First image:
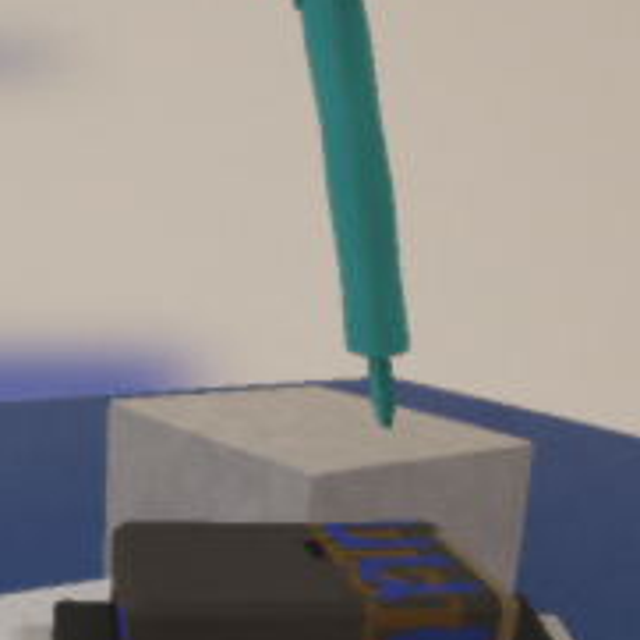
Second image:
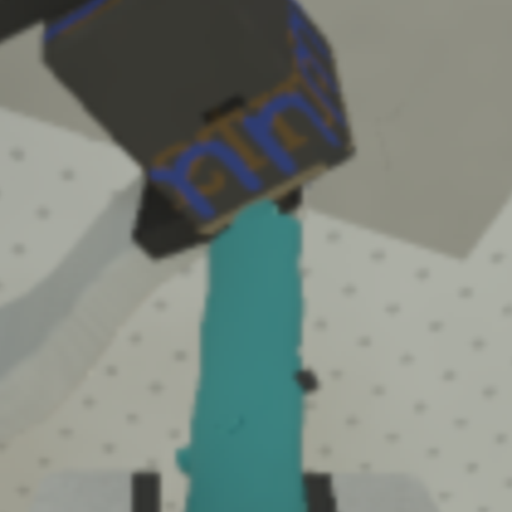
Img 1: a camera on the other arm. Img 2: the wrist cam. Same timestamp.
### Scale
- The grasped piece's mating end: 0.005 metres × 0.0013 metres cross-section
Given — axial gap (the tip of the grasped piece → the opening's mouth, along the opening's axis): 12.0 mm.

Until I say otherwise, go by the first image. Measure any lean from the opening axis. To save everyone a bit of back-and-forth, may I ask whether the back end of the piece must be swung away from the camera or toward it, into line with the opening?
Away

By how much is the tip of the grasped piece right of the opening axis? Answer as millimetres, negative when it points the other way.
5.3

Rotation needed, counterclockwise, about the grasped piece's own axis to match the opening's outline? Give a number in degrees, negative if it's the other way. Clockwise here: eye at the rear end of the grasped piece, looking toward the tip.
6

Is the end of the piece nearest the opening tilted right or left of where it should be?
right

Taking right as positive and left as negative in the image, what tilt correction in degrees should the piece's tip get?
-9°

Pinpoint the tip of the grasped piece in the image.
[384, 424]

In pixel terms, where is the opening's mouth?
[316, 549]

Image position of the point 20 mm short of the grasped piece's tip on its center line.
[361, 204]

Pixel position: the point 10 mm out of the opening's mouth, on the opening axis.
[325, 444]

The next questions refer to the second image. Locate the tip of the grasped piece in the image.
[256, 206]

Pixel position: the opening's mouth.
[223, 109]

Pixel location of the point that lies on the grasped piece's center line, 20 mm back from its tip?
[251, 315]

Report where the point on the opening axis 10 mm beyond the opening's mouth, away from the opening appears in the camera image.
[228, 163]

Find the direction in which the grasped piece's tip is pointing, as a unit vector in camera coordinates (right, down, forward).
[0.11, -0.41, 0.91]

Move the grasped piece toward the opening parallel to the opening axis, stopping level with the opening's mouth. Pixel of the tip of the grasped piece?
[248, 140]

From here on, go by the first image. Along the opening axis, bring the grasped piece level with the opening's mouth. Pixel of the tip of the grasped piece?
[372, 549]

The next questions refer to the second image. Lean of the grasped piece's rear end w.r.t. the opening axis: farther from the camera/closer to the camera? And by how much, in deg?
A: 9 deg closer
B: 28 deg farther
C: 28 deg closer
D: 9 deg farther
A

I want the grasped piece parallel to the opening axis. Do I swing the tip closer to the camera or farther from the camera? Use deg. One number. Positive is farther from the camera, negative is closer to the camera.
-9
